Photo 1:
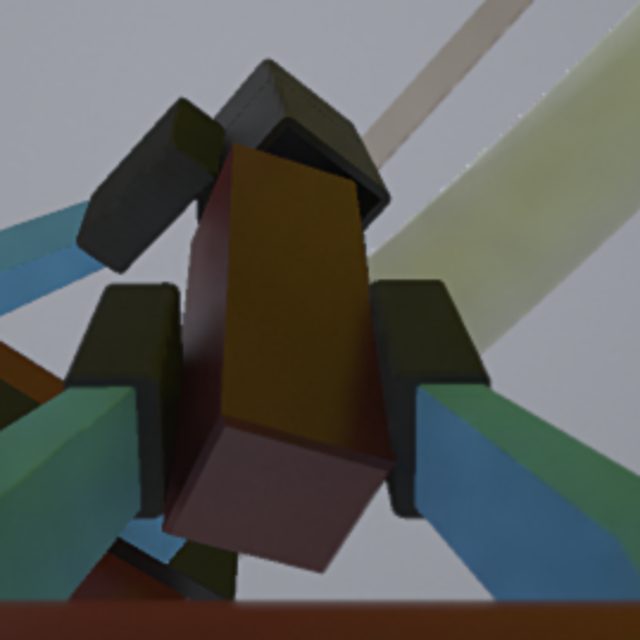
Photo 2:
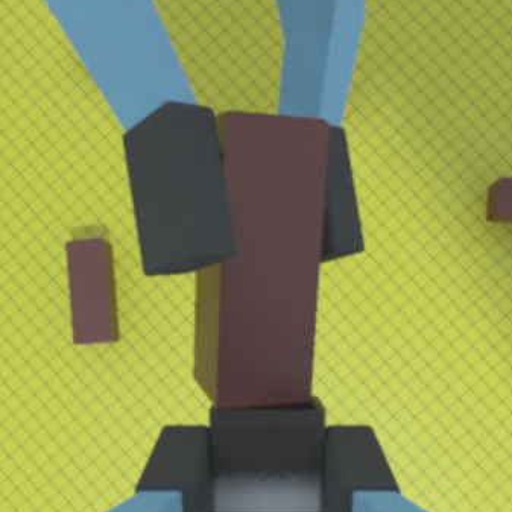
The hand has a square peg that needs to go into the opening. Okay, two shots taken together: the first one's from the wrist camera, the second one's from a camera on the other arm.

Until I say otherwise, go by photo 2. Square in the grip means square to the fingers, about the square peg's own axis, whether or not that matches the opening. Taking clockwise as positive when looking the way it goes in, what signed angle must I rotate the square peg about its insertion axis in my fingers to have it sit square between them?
-22°
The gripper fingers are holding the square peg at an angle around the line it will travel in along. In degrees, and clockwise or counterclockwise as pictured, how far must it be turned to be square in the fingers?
22 degrees, counterclockwise
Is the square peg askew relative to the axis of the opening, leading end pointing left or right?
left
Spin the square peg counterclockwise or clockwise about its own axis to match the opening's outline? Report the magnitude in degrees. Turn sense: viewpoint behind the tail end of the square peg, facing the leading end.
clockwise, 20°
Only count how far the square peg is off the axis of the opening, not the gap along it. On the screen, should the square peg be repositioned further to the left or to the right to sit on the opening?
It should be repositioned further to the right.
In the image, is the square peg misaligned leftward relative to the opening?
Yes
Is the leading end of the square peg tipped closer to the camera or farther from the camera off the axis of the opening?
farther
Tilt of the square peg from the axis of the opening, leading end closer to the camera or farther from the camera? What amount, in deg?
farther, 11°
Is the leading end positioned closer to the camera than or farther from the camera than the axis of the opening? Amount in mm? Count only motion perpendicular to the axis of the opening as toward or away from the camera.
closer, 1.6 mm
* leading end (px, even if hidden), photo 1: [271, 209]
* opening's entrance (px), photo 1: [294, 209]
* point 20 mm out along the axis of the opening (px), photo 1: [311, 269]
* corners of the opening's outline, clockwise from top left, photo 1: [287, 126], [382, 199], [300, 287], [206, 219]
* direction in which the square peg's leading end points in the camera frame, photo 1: [0.02, -0.50, 0.87]
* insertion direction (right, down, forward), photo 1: [-0.06, -0.34, 0.94]
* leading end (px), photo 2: [249, 392]
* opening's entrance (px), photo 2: [267, 402]
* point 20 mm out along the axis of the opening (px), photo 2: [267, 308]
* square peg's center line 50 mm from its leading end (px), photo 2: [260, 147]
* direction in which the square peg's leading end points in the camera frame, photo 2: [-0.05, 0.98, 0.21]
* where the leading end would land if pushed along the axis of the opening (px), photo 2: [249, 403]
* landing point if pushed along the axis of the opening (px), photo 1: [269, 203]
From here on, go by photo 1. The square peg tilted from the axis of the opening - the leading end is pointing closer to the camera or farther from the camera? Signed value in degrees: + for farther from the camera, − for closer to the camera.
-9
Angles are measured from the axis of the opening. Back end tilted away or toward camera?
away
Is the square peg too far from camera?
No
